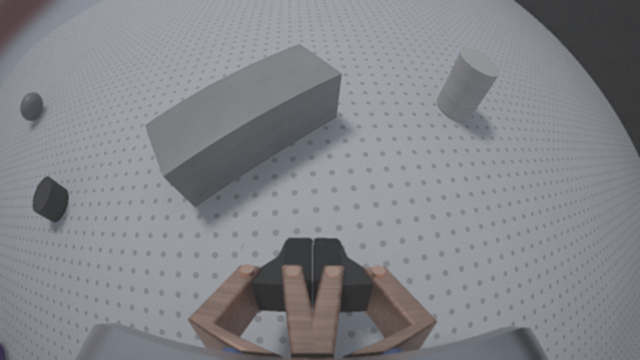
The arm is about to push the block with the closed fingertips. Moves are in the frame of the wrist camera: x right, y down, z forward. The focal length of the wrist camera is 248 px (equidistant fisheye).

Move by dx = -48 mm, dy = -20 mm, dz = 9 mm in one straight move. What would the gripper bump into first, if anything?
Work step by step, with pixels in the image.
Path of the gripper's tip: (312, 254) to (211, 203)
Height above the table: 31 mm to 31 mm
Nothing is in the way.
Answer: Nothing
